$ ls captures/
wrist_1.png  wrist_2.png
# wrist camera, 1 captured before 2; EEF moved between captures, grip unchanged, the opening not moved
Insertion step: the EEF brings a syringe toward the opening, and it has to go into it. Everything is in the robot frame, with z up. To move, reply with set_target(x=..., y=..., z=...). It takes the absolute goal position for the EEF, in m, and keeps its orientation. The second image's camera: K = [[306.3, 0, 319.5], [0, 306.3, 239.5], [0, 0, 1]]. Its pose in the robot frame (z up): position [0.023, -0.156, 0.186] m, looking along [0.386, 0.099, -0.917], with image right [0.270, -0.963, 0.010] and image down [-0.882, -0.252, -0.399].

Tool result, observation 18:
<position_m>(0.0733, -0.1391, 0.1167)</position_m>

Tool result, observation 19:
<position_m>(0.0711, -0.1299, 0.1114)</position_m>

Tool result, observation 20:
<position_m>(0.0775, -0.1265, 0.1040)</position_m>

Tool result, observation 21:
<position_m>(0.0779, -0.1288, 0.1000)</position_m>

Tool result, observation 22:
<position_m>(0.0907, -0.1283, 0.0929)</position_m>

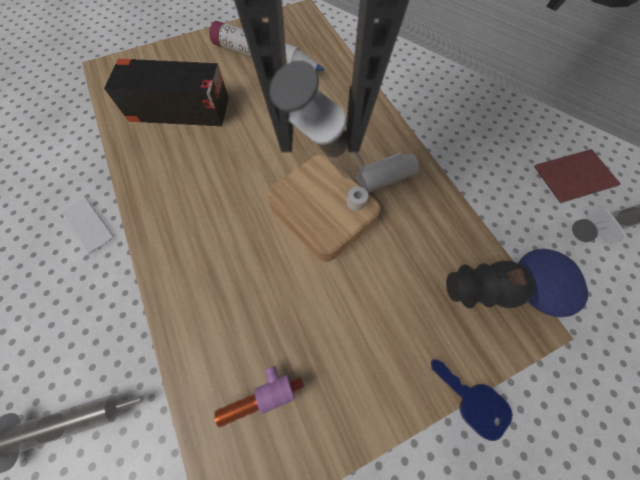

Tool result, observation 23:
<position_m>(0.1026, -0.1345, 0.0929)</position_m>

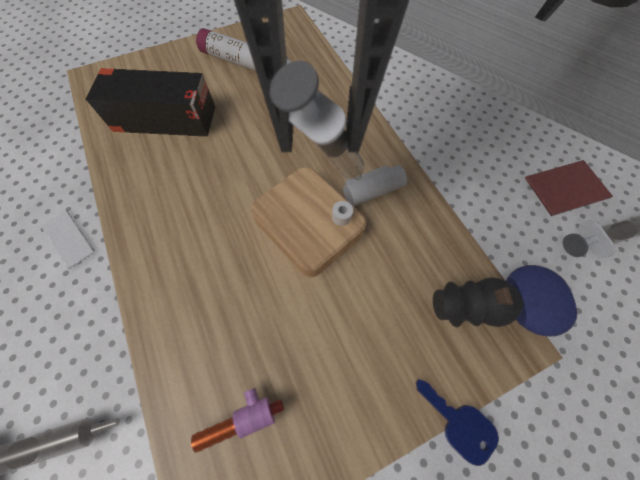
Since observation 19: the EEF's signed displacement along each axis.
(0.0315, -0.0046, -0.0185)
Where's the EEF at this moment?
(0.1026, -0.1345, 0.0929)
